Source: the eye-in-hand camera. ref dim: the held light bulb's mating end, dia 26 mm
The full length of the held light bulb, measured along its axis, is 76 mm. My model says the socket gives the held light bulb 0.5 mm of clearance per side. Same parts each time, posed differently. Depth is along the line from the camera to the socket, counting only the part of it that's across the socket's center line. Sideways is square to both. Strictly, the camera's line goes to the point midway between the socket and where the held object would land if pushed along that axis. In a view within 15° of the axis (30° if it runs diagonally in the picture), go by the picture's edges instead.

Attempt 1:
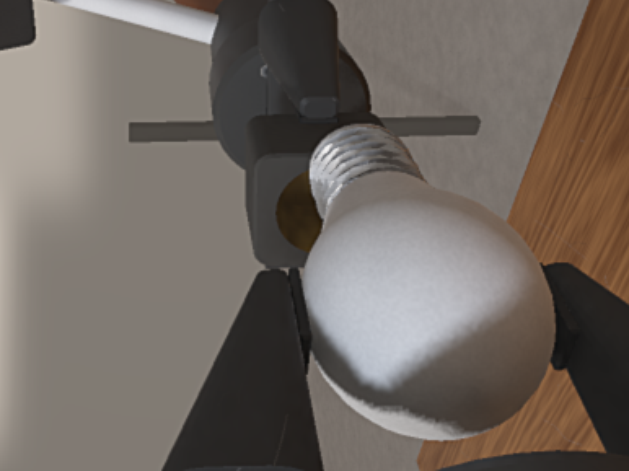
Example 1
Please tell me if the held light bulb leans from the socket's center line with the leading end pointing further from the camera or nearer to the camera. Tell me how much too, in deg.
1° nearer
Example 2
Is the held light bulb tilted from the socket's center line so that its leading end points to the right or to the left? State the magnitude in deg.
2° right
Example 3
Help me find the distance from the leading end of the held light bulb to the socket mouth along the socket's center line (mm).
5

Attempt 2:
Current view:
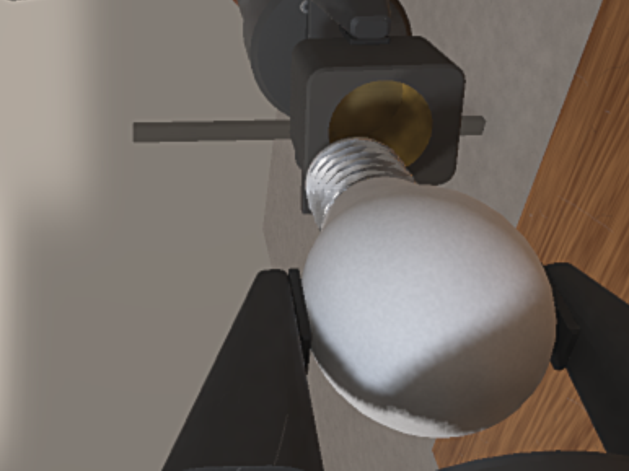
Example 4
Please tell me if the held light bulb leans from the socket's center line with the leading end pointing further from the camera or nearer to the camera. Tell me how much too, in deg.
3° further
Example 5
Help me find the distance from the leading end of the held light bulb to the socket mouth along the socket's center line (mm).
7

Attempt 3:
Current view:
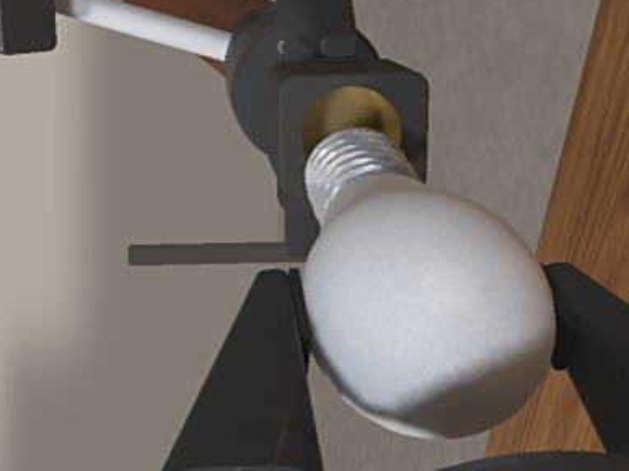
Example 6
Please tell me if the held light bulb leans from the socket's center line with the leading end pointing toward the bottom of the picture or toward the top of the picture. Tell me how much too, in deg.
11° up
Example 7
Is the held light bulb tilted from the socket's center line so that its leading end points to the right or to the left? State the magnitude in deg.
0°
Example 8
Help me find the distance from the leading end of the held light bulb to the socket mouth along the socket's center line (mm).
13
